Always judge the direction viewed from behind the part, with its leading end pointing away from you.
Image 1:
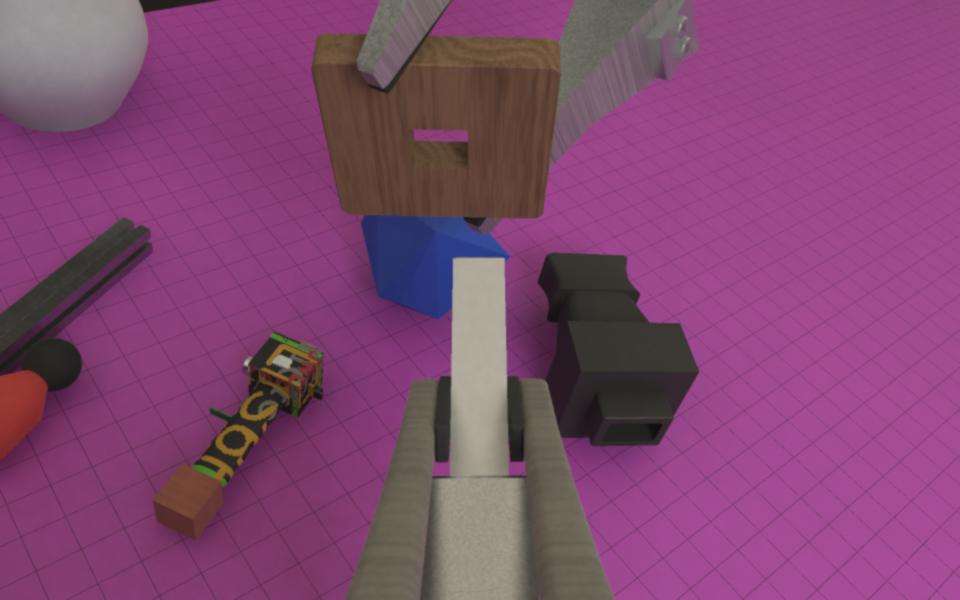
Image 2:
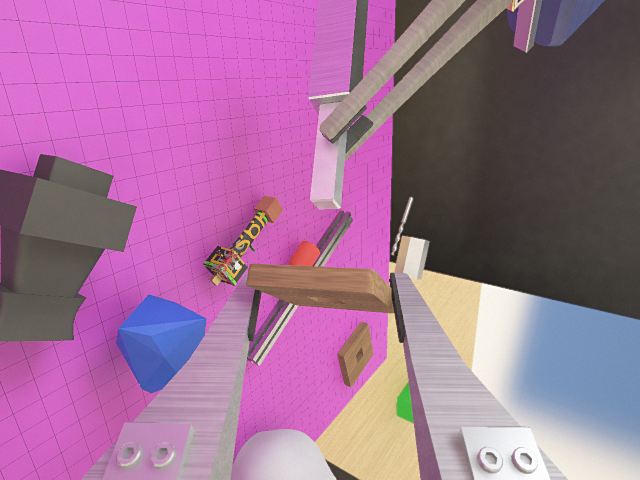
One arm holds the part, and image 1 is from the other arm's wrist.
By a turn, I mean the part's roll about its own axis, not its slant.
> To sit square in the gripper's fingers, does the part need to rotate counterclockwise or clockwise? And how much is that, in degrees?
Clockwise, 19.5 degrees
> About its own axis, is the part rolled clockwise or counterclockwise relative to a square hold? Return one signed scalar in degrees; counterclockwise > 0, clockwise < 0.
+19.5
